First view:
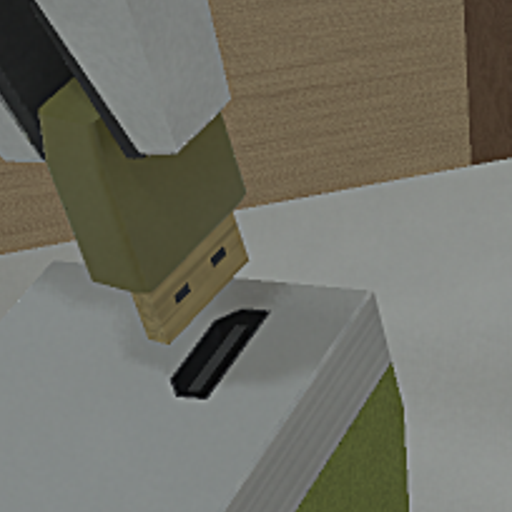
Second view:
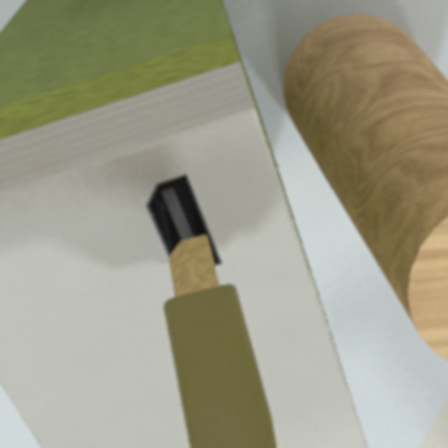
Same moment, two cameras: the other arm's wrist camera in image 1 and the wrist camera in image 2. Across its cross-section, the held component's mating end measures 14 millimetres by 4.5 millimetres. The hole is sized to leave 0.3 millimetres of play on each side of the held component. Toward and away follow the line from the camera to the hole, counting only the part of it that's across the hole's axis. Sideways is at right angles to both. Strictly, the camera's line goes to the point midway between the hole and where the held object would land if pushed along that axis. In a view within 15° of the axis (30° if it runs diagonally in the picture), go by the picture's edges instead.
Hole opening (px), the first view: (216, 352)
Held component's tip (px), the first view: (193, 298)
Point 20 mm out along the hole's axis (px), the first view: (171, 208)
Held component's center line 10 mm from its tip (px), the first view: (169, 230)
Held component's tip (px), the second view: (192, 281)
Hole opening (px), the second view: (182, 227)
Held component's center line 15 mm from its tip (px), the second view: (217, 388)
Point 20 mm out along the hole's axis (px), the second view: (204, 352)
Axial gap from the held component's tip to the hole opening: 8.4 mm
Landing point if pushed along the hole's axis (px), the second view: (184, 233)
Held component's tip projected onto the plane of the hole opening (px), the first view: (211, 357)
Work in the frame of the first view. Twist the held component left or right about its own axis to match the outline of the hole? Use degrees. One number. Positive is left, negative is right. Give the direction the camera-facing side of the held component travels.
-10
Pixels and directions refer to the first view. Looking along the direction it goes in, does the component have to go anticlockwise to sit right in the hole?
Yes
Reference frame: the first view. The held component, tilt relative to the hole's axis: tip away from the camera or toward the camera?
Away
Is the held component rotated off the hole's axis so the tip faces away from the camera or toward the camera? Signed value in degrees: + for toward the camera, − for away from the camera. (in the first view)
-4
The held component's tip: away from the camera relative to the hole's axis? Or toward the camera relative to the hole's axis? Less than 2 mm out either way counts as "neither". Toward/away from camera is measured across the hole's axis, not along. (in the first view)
neither
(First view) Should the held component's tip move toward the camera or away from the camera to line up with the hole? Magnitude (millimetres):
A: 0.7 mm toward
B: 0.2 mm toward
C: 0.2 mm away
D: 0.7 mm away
D
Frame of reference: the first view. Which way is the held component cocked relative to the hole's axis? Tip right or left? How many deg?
1° right
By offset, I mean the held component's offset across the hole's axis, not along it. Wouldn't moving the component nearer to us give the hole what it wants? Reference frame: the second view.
Yes
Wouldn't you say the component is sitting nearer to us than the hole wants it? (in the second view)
No
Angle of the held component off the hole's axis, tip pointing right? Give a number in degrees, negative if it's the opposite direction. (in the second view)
-2
